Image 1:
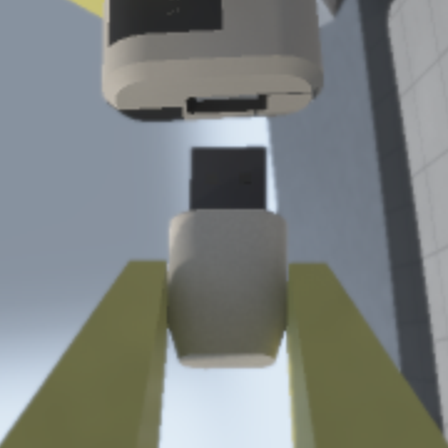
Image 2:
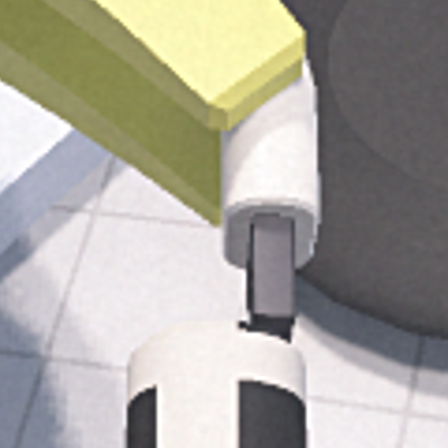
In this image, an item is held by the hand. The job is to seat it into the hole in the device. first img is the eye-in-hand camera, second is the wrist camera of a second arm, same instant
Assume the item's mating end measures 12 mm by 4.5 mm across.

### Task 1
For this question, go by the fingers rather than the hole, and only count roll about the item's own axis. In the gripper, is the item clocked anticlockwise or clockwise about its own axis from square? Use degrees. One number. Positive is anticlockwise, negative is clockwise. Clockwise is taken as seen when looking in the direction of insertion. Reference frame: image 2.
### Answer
3
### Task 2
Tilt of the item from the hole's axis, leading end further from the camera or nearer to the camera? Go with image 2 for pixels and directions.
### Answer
Further
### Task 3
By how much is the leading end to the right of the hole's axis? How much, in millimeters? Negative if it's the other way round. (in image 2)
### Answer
4.0
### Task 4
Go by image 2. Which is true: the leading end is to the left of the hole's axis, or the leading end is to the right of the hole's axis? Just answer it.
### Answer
Right
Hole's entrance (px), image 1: (226, 104)
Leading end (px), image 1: (229, 152)
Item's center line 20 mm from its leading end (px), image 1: (227, 270)
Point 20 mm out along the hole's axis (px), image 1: (232, 220)
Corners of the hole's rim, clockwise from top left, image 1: (185, 97), (267, 93), (267, 110), (187, 114)
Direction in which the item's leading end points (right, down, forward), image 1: [0.01, -0.95, 0.32]
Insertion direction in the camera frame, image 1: [-0.05, -0.95, 0.32]
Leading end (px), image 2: (271, 339)
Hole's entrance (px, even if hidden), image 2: (234, 394)
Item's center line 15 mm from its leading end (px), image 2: (269, 215)
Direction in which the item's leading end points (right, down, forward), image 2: [0.00, 0.97, -0.26]
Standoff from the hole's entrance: 6.5 mm
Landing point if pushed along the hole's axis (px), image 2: (271, 395)
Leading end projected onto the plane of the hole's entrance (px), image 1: (227, 116)
